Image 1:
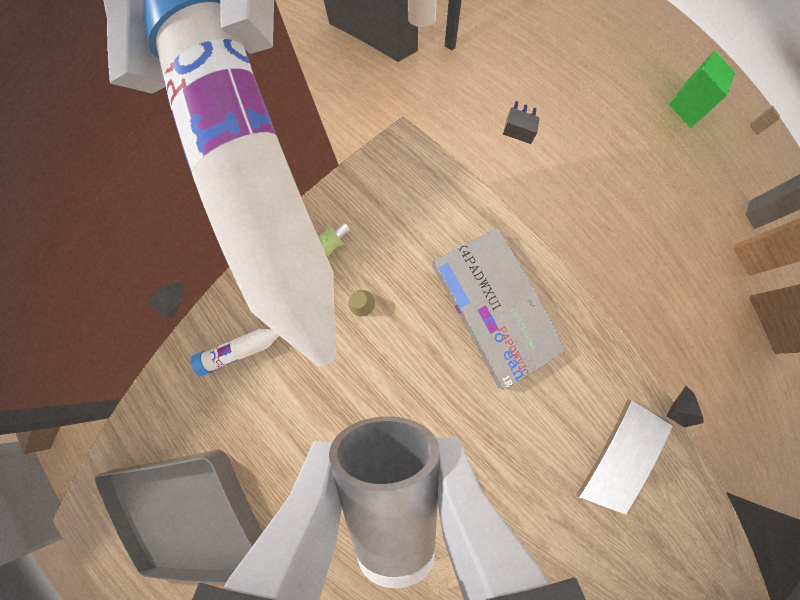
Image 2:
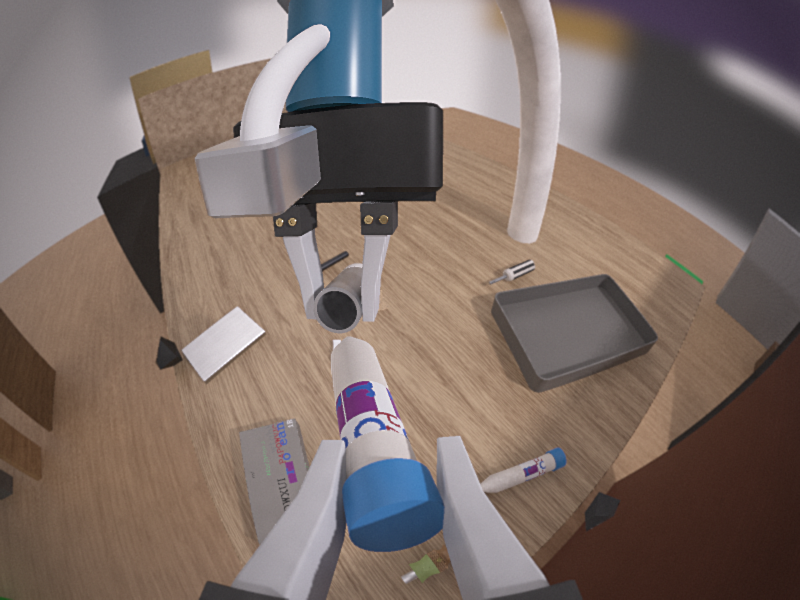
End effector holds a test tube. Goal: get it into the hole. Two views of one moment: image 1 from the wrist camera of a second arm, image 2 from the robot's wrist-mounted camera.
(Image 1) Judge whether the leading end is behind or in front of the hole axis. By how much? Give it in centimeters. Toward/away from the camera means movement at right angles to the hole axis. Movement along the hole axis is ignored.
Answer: behind, 0.95 cm
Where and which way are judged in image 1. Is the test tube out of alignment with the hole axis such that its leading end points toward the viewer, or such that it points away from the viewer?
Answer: toward
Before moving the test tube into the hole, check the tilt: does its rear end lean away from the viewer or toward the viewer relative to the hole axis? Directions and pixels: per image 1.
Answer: away
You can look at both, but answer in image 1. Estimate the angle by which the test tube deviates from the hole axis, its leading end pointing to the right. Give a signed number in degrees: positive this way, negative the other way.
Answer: 19
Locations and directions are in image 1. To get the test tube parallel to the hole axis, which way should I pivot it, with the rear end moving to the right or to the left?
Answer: right
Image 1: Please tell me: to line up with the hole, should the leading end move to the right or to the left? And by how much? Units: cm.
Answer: right, 1.13 cm
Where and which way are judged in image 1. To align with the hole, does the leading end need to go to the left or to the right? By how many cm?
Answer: right, 1.13 cm
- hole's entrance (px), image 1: (383, 449)
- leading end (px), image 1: (327, 360)
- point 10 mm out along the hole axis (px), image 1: (380, 420)
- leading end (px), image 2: (348, 341)
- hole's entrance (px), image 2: (336, 310)
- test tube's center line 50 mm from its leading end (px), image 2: (362, 397)
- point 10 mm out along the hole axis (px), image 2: (331, 317)
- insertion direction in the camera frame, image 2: [0.08, -0.32, 0.94]
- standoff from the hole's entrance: 2.35 cm
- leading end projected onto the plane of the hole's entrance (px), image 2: (358, 323)
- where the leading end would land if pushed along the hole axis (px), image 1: (339, 432)
